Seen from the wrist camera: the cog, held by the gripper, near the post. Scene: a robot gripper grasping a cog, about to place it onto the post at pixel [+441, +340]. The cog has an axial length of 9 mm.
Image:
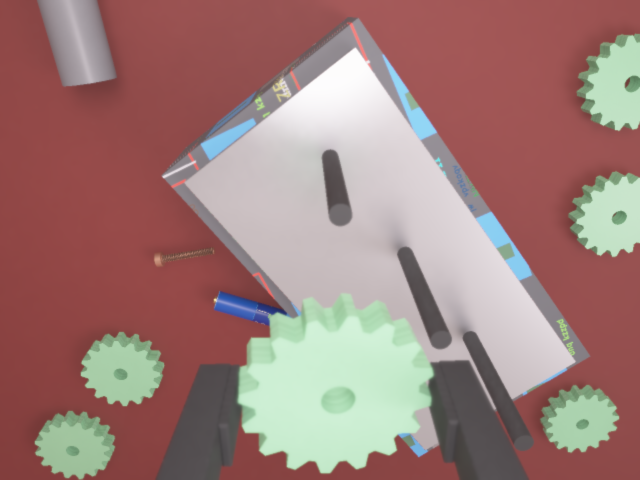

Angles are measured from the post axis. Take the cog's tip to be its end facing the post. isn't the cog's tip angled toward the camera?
yes

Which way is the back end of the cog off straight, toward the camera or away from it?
Away from the camera, by 3.6°.

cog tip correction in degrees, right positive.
4.6

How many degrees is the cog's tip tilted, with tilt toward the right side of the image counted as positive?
-4.6°

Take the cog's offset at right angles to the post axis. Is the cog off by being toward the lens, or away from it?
Toward the lens, 24.4 mm.

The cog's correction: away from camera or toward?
Away from the camera.

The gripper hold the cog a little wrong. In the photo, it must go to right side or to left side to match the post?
Right side

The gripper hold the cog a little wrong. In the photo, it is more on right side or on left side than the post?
Left side

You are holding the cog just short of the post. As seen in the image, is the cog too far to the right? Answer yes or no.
No
